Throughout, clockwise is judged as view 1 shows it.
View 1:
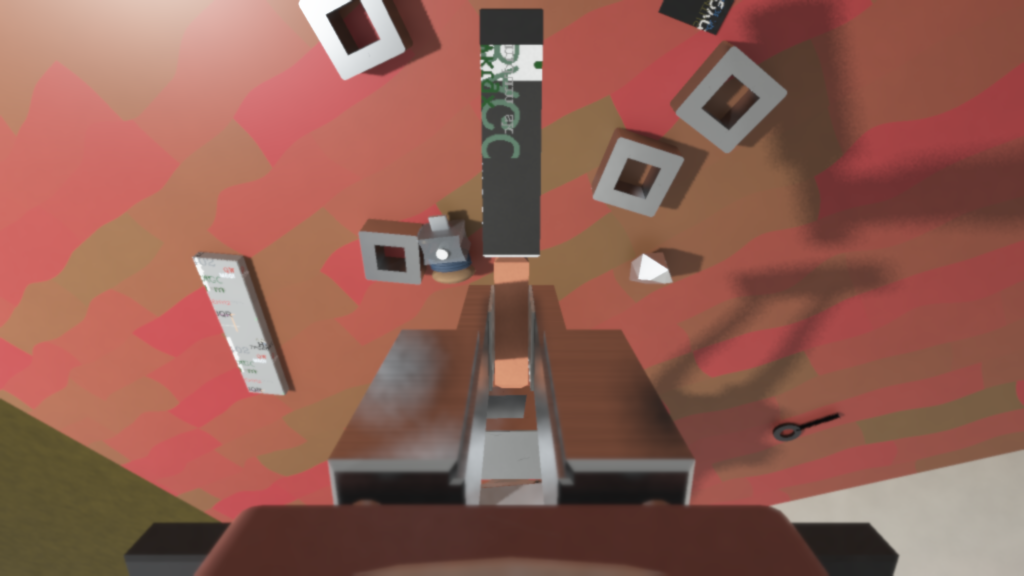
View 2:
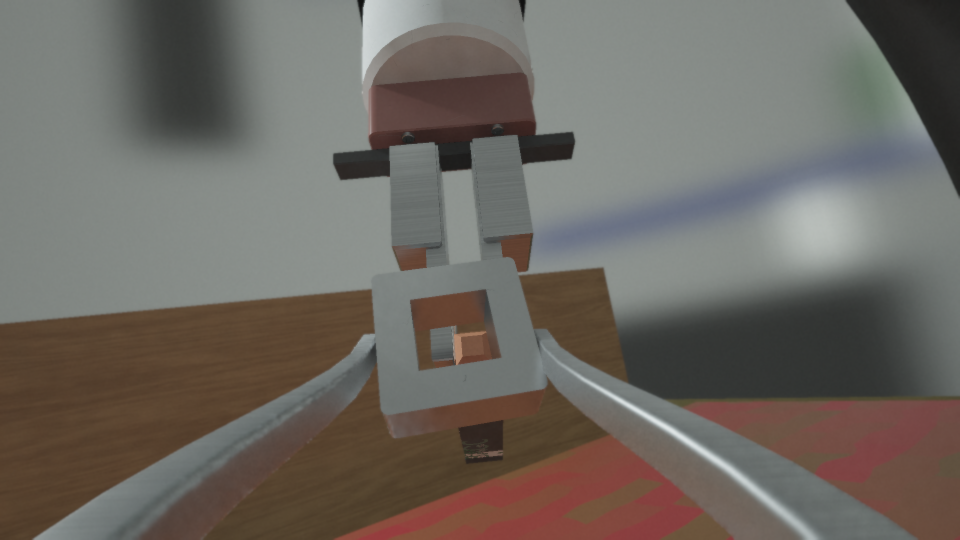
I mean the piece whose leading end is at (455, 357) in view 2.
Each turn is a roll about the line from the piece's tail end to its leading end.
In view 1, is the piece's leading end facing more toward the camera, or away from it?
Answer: Toward
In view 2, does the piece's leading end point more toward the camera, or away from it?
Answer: Away
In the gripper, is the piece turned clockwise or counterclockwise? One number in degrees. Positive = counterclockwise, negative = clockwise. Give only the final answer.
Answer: -7.6
